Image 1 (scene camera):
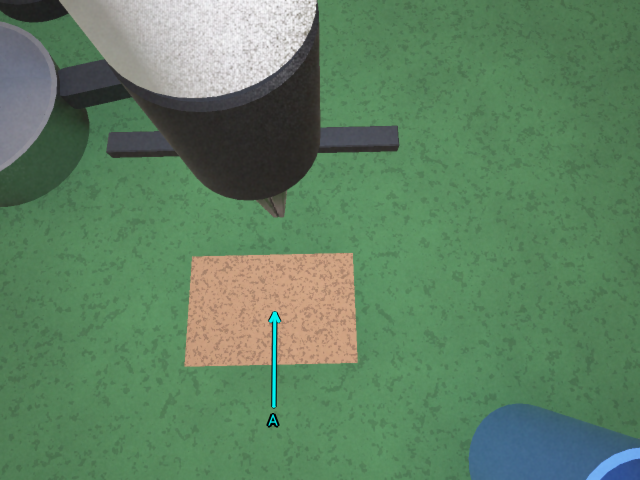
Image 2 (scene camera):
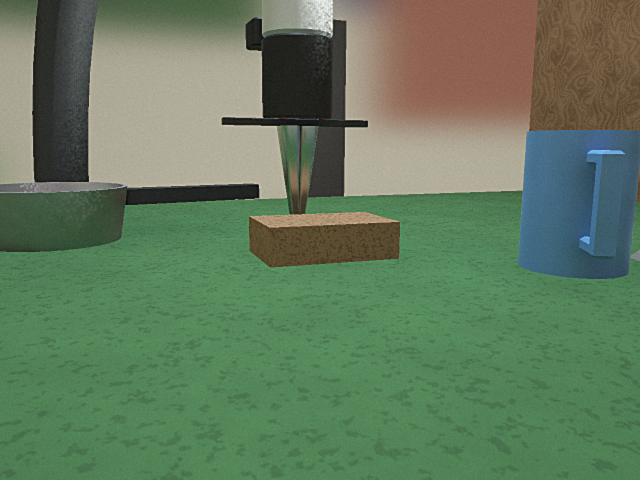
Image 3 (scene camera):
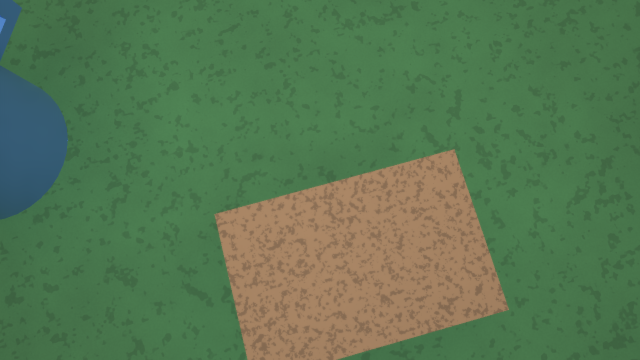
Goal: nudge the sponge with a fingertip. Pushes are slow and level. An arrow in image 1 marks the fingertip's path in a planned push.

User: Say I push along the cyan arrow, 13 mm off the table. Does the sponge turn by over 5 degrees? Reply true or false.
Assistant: false
